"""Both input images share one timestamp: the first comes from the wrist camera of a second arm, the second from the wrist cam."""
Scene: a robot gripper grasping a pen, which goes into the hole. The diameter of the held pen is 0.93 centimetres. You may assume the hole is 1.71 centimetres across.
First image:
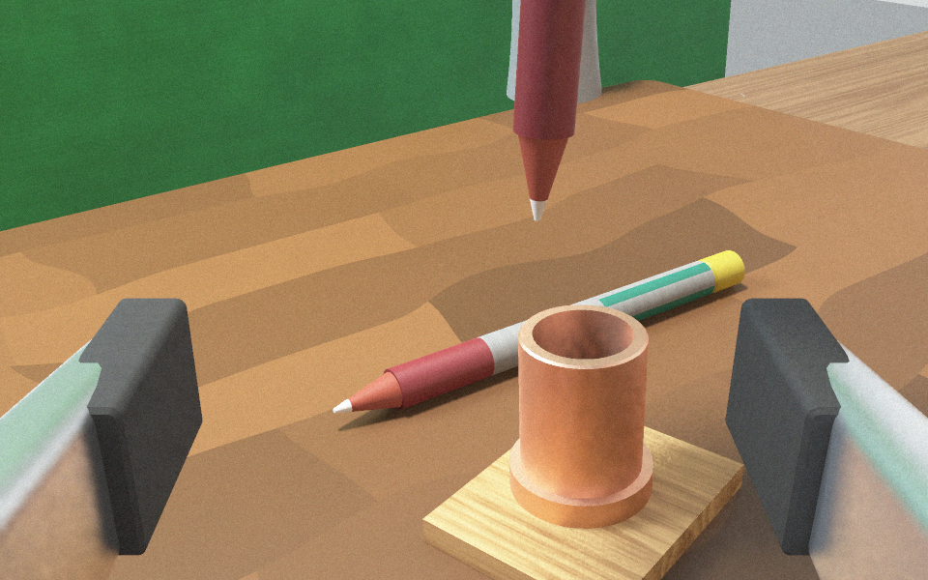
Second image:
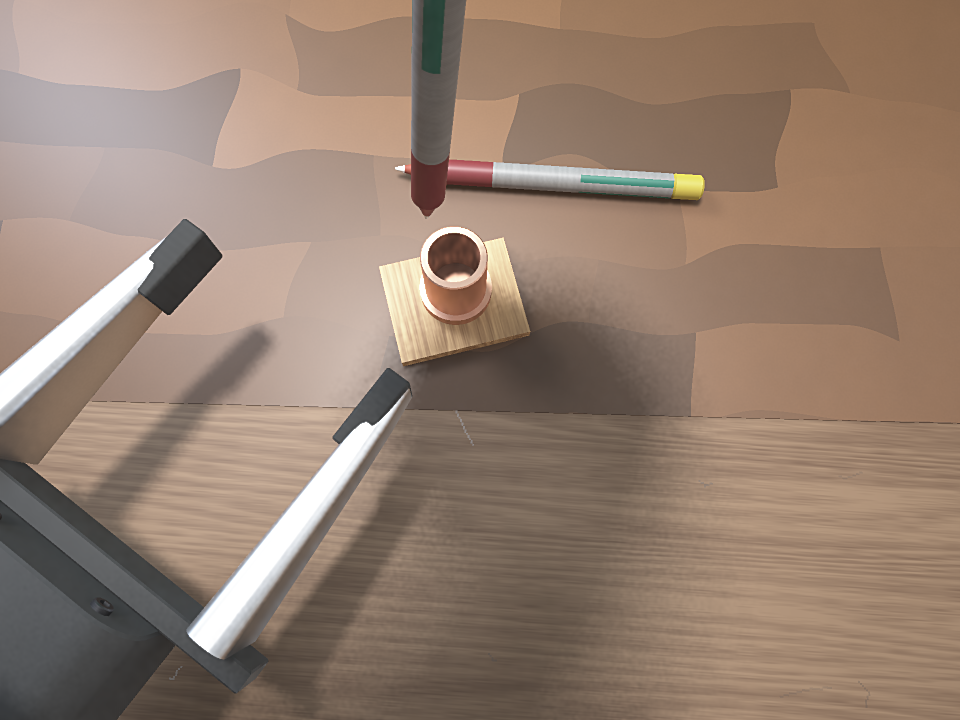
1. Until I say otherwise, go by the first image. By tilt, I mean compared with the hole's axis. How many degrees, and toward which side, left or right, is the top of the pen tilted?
4 degrees, right

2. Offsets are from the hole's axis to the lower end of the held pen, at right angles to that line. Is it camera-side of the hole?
Yes.

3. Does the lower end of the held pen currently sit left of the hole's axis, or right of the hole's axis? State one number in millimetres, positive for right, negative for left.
-7.5

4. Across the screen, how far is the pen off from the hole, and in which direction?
7.5 mm to the left

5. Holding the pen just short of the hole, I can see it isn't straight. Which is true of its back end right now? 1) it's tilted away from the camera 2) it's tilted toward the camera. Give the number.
1

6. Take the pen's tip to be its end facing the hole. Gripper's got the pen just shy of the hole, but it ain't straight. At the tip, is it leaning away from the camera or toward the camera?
Toward
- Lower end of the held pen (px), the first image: (537, 220)
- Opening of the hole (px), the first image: (582, 333)
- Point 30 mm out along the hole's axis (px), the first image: (585, 163)
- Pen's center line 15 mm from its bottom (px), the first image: (544, 125)
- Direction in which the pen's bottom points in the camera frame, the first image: [-0.04, 0.91, 0.40]
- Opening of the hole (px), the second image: (453, 257)
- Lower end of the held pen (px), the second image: (426, 217)
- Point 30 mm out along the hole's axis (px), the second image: (451, 213)
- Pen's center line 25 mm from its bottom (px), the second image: (429, 173)
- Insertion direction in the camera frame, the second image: [-0.01, 0.25, 0.97]
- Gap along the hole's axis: 21.7 mm
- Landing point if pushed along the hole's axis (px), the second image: (431, 248)
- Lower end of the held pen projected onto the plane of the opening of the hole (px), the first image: (538, 340)

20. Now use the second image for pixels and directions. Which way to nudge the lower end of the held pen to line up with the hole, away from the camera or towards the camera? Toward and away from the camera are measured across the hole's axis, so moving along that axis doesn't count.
Towards

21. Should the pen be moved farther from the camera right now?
No
